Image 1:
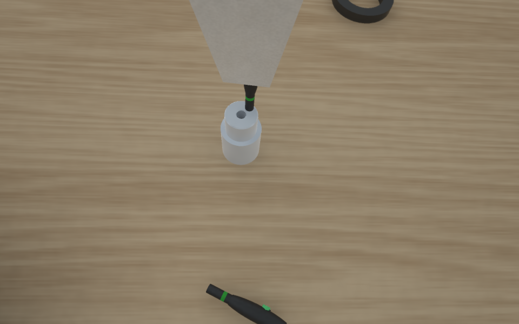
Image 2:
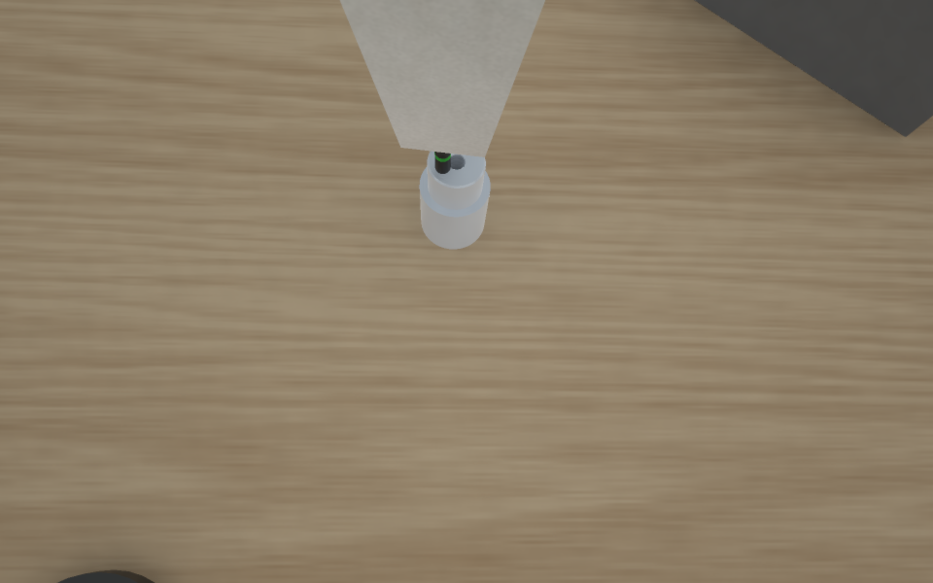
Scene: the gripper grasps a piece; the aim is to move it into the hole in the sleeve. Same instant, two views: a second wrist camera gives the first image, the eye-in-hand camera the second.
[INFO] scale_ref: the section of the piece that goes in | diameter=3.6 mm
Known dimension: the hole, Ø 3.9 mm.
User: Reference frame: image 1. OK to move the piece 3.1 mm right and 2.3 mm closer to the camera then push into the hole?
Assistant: No. That move goes the wrong way. Swing the piece's upper end 6° closer to the camera, pivoting on its lower end. Shift the piece 3.1 mm left and 2.3 mm closer to the camera. Then push it straight in.
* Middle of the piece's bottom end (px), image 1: (249, 108)
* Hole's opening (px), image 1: (241, 114)
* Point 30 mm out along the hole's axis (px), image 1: (242, 61)
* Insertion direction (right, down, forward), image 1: [-0.06, 0.43, 0.90]
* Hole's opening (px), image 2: (456, 161)
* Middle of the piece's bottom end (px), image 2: (442, 167)
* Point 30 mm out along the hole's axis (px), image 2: (462, 70)
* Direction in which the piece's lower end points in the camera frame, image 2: [-0.04, 0.25, 0.97]
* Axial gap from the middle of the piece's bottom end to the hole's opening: 1.1 mm
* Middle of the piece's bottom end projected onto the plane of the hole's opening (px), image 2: (442, 169)
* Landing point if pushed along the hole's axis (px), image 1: (249, 109)
